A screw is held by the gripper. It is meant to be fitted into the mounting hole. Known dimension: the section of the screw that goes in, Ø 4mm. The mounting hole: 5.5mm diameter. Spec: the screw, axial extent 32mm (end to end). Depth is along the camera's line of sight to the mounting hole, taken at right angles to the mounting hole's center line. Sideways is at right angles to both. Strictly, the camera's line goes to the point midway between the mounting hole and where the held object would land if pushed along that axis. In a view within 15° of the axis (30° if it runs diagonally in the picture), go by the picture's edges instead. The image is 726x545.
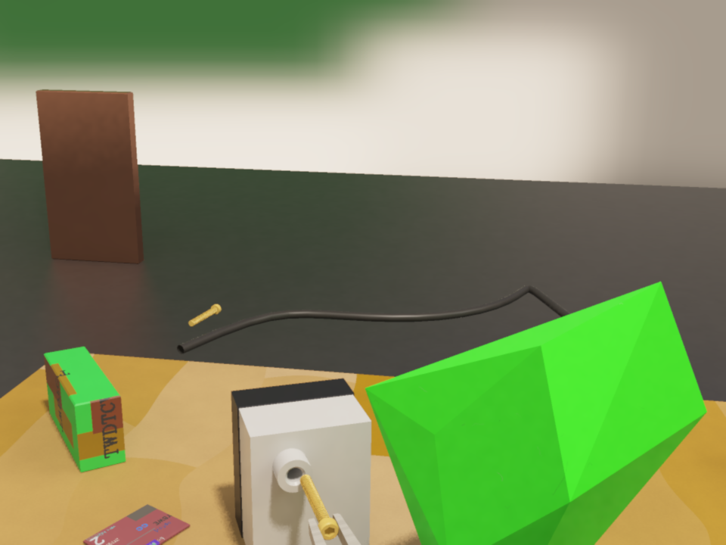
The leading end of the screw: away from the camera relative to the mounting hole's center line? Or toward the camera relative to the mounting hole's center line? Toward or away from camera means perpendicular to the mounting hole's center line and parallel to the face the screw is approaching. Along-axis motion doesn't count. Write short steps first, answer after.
Leading end at (305, 479), mounting hole at (295, 476)
Gap along the axis ≈ 1.2 mm
Pushed straight in, it lands at (304, 477)
Its miss has a component of 5.3 px away from the camera
Scale that way ≈ 2.53 px/mm
Offset = 5.3 / 2.53 = 2.1 mm
So: away

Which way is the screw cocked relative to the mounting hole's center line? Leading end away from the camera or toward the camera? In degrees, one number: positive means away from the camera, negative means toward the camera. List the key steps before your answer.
Leading end at (305, 479)
30 mm back along its center line: (328, 529)
If it were straight, that would be at (328, 528)
The difference has a component of 0.8 px away from the camera
At about 2.72 px/mm, that's 0.8 / 2.72 = 0.3 mm
Its tail end leans asin(0.3 / 30) = 1° that way, so its leading end points toward the camera
So: -1
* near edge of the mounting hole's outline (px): (292, 470)
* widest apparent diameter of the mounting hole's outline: 16 px
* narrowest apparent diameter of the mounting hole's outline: 14 px
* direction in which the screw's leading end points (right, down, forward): [-0.30, -0.29, 0.91]
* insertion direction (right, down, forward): [-0.30, -0.28, 0.91]
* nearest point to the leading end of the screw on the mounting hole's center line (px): (296, 478)
